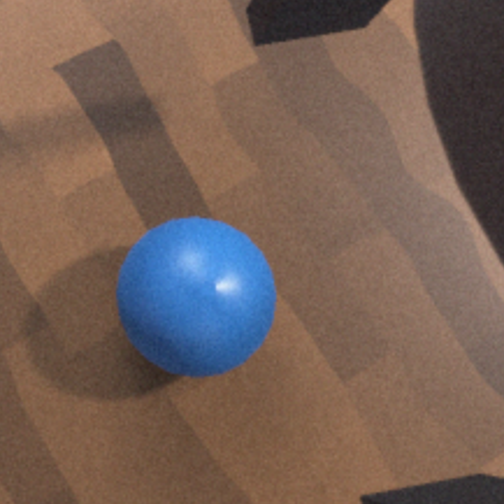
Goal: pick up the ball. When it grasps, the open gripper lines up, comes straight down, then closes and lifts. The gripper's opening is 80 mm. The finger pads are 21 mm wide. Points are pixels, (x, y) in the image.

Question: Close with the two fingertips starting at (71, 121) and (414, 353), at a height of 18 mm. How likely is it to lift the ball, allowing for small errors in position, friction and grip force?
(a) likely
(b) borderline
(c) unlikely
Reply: b
